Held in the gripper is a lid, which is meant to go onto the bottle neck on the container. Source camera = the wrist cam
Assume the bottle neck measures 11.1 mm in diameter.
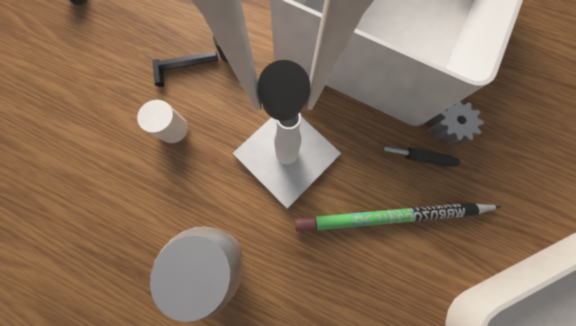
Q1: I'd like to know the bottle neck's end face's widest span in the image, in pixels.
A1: 25 px

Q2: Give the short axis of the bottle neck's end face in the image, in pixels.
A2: 23 px

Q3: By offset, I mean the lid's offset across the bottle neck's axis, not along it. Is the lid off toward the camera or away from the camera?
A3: away from the camera

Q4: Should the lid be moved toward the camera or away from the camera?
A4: toward the camera

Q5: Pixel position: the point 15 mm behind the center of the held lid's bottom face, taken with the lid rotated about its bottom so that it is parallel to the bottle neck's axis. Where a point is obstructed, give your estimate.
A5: (282, 76)

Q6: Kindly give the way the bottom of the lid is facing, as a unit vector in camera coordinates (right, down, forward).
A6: [-0.05, -0.07, 1.00]

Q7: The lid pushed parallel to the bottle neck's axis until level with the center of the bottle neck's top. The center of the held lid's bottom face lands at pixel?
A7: (283, 114)

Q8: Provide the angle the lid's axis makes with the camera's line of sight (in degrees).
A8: 12 deg

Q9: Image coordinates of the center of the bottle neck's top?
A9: (288, 117)

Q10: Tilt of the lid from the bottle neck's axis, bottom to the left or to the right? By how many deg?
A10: Left, 2 deg

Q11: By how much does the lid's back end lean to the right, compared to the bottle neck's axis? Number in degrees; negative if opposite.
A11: +2

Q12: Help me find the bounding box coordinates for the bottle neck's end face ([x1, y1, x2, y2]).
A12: [276, 106, 301, 129]

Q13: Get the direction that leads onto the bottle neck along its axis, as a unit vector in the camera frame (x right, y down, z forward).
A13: [-0.02, 0.21, 0.98]

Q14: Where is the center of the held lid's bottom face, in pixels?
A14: (282, 99)

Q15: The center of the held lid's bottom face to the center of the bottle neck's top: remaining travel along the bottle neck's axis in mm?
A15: 12.9 mm

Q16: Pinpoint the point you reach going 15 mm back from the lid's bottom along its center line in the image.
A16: (284, 89)

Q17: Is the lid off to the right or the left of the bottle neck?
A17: It's off to the left.

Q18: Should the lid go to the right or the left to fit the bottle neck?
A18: It should go to the right.

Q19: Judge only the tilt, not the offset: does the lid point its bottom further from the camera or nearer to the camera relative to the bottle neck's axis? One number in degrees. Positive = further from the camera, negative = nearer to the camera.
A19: +16

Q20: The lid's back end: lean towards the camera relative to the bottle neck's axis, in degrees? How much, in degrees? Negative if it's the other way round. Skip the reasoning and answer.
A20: +16
